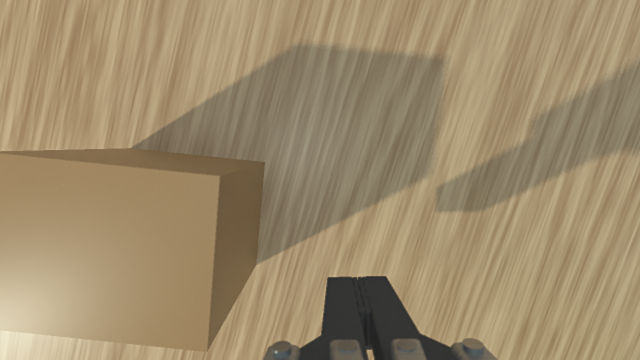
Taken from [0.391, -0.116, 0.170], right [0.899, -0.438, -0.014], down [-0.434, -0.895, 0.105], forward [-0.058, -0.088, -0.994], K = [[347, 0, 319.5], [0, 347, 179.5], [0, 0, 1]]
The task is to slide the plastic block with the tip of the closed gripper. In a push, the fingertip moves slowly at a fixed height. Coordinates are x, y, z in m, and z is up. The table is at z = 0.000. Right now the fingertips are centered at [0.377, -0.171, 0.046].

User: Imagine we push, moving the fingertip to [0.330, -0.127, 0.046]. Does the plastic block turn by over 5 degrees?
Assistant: No.

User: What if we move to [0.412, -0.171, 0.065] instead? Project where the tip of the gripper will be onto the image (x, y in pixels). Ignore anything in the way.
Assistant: [464, 271]

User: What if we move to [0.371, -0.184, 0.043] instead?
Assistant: [356, 328]
